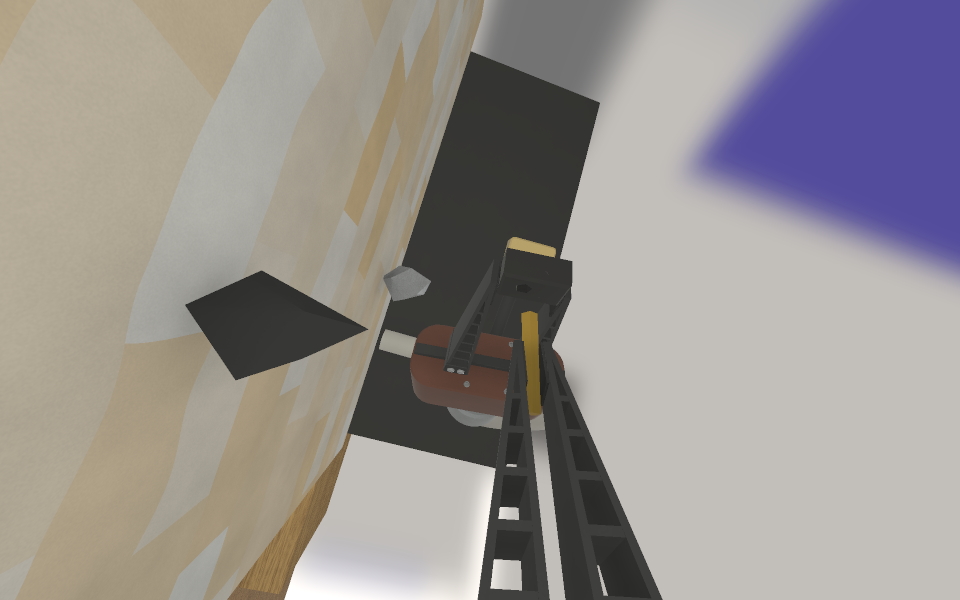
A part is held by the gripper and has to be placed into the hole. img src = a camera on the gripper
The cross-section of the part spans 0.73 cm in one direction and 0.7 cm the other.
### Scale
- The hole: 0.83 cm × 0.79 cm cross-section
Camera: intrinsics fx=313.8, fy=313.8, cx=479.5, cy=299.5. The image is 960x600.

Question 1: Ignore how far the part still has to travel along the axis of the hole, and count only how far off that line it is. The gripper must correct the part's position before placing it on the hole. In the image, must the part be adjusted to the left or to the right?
To the left
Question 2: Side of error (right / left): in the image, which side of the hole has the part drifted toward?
Right
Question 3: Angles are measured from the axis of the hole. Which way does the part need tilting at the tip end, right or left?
Right
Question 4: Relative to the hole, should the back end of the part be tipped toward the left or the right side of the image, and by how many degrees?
Toward the left side, 6 degrees
